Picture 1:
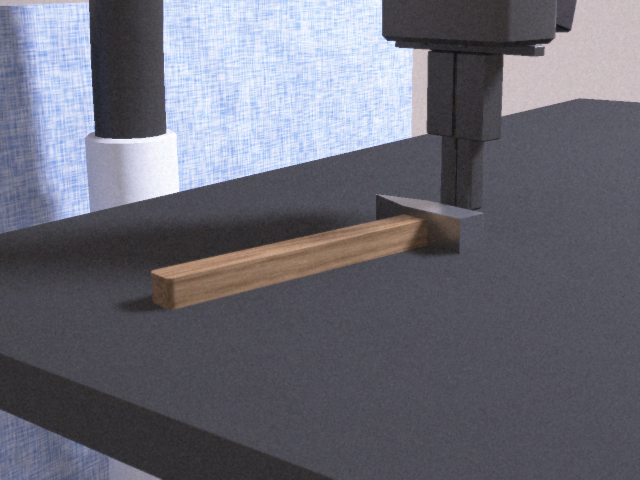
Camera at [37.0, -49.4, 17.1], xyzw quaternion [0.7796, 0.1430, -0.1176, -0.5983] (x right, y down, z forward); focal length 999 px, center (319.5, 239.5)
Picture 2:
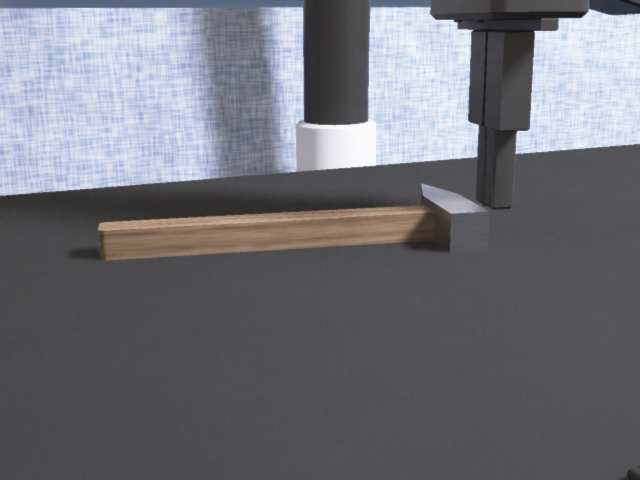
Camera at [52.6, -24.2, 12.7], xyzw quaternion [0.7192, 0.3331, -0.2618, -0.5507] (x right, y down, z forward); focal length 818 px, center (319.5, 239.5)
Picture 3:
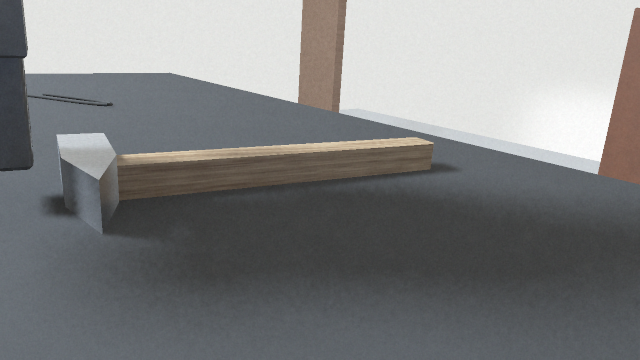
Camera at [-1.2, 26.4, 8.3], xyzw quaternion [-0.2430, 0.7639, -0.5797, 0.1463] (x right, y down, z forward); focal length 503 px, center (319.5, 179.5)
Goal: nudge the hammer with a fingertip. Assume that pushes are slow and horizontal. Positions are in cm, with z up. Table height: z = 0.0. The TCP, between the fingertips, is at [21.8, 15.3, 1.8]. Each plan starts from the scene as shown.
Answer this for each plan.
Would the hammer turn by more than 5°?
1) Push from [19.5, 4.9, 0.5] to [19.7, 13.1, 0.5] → Yes
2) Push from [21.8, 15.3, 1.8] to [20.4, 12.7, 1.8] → No
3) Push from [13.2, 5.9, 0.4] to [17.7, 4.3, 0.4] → Yes
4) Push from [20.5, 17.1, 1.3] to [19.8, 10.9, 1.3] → No
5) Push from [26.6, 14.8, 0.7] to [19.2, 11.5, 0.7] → No
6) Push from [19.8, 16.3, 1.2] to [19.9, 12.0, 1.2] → No
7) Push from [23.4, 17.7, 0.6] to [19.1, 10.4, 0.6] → No
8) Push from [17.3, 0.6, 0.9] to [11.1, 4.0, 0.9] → Yes
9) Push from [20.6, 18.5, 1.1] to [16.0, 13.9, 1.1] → Yes
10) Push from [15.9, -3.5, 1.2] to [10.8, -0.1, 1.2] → Yes
